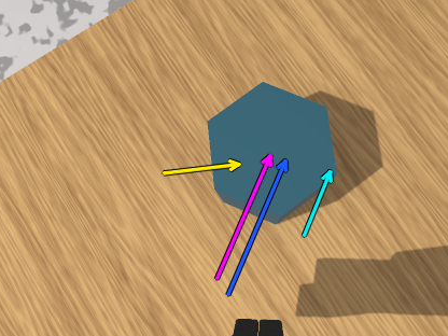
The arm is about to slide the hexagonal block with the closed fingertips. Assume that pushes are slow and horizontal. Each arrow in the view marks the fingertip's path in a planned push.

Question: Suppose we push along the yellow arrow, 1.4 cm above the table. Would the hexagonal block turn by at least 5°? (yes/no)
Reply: no
